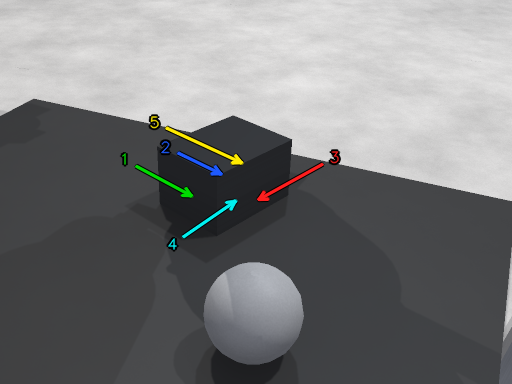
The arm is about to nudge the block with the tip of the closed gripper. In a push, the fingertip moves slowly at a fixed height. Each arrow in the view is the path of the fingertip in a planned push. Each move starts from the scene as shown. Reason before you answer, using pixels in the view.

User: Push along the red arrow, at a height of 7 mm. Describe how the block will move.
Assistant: Center of mass: (225, 171)
Path: (322, 164) to (258, 199)
Looking along the push, its line passes 21 mm left of the center of mass.
Pushing on the left turns it clockwise.
Answer: It slides, and turns clockwise by about 40° (seen from above).

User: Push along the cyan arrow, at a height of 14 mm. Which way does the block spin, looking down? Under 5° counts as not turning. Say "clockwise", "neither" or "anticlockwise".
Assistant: Center of mass: (225, 171)
Path: (183, 236) to (235, 201)
Looking along the push, its line passes 19 mm right of the center of mass.
Pushing on the right turns it counterclockwise.
Answer: anticlockwise

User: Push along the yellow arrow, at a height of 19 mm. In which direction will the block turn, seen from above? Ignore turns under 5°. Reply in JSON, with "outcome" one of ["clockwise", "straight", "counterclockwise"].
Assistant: Center of mass: (225, 171)
Path: (166, 128) to (241, 162)
Looking along the push, its line passes 15 mm left of the center of mass.
Pushing on the left turns it clockwise.
Answer: {"outcome": "clockwise"}
